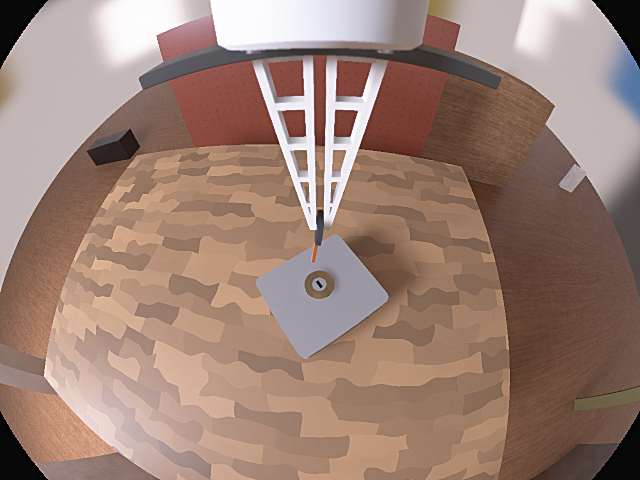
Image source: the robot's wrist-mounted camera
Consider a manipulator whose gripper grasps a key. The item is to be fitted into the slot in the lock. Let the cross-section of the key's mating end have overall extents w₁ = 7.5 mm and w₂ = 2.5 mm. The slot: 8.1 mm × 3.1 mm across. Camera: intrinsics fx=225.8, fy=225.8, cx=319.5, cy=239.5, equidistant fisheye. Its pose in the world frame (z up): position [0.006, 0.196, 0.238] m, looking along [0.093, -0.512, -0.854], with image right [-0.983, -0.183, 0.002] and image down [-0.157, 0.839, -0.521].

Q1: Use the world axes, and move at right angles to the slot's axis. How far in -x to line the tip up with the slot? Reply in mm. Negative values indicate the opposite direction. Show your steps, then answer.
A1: Move right ≈ 4.9 mm, along [-0.98, -0.22, 0.00]
Move away from the camera ≈ -6.8 mm, along [0.22, -0.98, 0.00]
x: 4.9 × -0.98 + -6.8 × 0.22 = -6.3 mm
Answer: 6.3

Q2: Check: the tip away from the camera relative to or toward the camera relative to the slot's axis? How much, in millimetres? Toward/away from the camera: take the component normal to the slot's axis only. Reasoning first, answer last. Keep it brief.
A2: Tip at [312, 260], slot at [319, 284]
Gap along the axis ≈ 37.6 mm
Pushed straight in, it lands at [313, 277]
Its miss has a component of 6.6 px away from the camera
Scale that way ≈ 0.97 px/mm
Offset = 6.6 / 0.97 = 6.8 mm
Answer: 6.8 mm away

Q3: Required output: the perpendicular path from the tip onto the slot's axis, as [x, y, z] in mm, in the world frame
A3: [-6.2, 5.5, 0.0]

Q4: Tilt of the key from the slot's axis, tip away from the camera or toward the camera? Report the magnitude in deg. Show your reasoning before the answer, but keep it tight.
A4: Tip at [312, 260]
50 mm back along its center line: [320, 218]
If it were straight, that would be at [310, 224]
The difference has a component of 6.7 px away from the camera
At about 1.29 px/mm, that's 6.7 / 1.29 = 5.2 mm
Its top leans asin(5.2 / 50) = 6° that way, so its tip points toward the camera
Answer: 6° toward

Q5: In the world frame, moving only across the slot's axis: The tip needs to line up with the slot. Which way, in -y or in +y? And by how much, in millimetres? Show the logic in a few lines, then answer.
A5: Move right ≈ 4.9 mm, along [-0.98, -0.22, 0.00]
Move away from the camera ≈ -6.8 mm, along [0.22, -0.98, 0.00]
y: 4.9 × -0.22 + -6.8 × -0.98 = 5.6 mm
Answer: 5.6 mm +y

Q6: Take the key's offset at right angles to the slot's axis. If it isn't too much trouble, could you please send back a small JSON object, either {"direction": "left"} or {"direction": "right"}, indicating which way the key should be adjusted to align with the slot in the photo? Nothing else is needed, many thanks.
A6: {"direction": "right"}

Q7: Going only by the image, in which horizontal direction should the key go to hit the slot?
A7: Rightward

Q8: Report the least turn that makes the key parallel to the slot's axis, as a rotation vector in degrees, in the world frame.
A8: [-7, 6, 0]

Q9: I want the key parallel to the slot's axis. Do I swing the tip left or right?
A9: Right

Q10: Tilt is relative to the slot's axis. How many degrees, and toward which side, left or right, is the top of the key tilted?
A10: 7 degrees, right
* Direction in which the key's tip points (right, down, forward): [-0.12, 0.61, 0.79]
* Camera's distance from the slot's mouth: 21.5 cm
